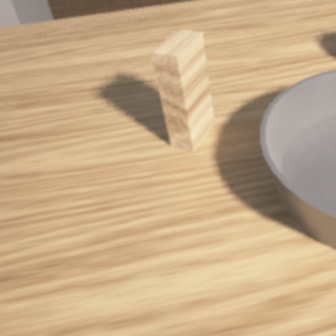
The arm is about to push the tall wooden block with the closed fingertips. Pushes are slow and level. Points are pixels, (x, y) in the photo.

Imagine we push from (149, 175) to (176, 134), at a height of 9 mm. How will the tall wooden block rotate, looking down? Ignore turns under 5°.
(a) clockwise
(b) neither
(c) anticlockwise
a
